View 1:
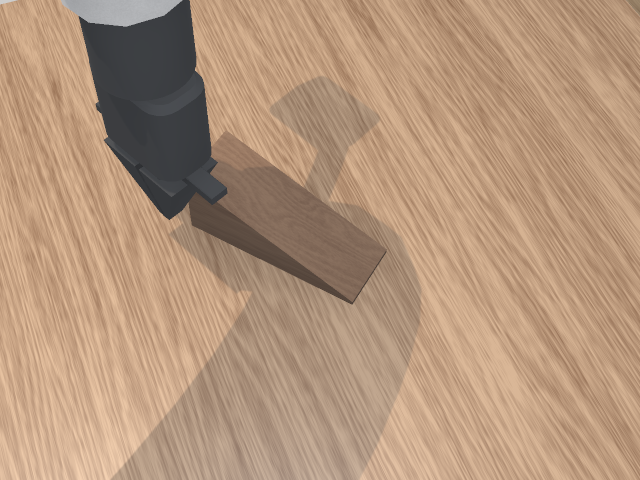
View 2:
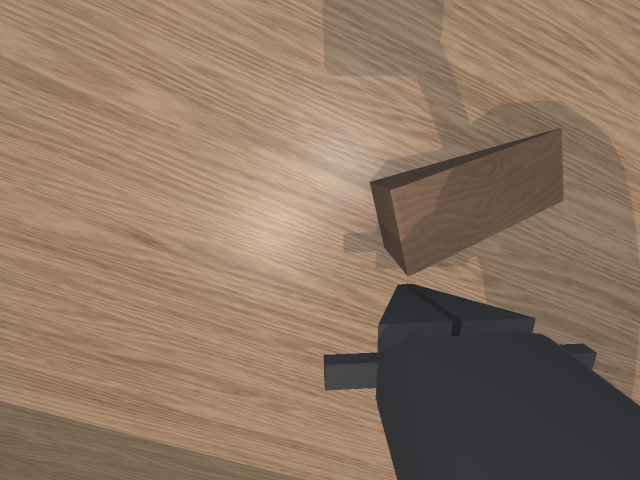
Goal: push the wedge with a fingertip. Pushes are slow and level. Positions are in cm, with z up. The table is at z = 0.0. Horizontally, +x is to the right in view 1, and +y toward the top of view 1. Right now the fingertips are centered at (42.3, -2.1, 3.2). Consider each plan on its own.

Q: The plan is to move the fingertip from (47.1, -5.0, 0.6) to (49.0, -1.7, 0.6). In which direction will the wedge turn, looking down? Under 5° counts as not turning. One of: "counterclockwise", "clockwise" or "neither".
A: counterclockwise

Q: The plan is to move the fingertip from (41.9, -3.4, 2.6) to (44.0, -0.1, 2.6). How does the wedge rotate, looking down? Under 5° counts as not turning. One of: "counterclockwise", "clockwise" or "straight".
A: clockwise

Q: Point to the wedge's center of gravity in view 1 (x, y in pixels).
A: (264, 212)

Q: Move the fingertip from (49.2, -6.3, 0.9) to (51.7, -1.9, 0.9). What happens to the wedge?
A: It slides, and turns counterclockwise by about 35° (seen from above).

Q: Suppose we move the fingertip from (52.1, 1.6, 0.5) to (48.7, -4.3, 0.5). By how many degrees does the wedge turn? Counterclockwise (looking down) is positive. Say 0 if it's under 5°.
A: -51

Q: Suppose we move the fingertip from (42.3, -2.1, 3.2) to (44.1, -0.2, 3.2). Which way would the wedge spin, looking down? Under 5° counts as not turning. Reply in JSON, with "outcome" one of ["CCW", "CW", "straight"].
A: {"outcome": "CW"}
